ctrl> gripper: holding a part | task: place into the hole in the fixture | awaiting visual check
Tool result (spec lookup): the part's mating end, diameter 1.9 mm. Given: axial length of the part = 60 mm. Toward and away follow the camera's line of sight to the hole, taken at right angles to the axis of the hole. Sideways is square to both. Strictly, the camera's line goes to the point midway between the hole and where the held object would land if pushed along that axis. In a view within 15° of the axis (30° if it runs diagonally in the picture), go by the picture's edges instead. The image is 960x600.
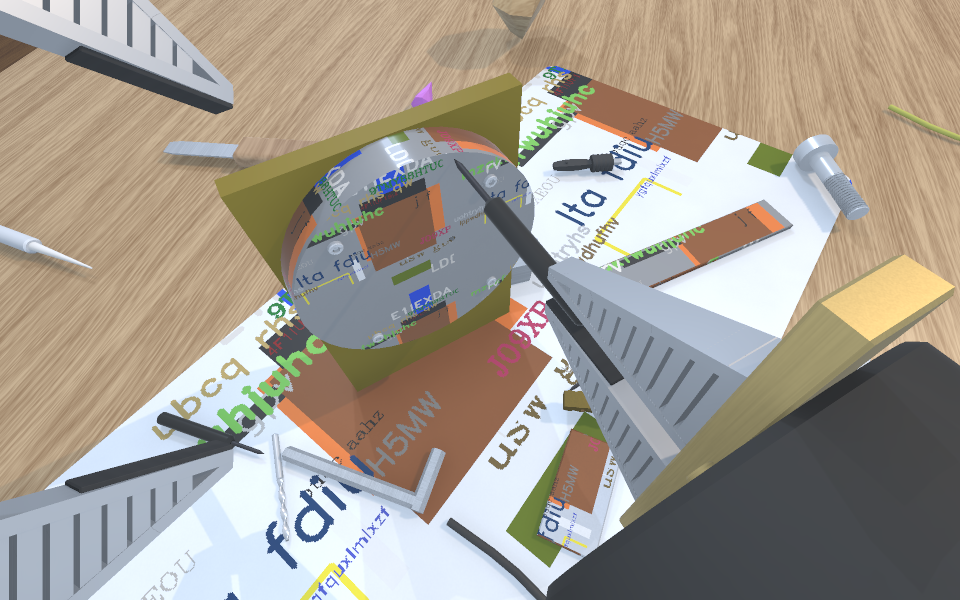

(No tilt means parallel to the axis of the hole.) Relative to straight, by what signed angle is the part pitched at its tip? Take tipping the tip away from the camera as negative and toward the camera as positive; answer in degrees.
+9.9°
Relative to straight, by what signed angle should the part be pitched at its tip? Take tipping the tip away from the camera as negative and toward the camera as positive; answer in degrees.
-9.9°
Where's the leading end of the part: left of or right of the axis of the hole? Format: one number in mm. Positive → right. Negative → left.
15.9
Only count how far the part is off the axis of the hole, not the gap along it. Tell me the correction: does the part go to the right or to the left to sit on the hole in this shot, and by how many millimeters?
To the left, 15.9 millimeters
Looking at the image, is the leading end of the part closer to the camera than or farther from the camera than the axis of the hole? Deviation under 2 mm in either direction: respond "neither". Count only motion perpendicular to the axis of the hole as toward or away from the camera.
Closer
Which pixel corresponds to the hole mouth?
[452, 238]
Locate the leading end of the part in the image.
[454, 159]
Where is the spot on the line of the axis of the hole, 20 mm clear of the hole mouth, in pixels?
[481, 278]
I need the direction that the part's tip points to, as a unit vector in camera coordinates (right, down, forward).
[-0.57, -0.76, 0.32]
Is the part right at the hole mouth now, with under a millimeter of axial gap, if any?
Yes
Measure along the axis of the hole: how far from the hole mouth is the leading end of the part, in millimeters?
0.2 mm
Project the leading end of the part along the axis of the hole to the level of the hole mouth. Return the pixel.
[454, 159]
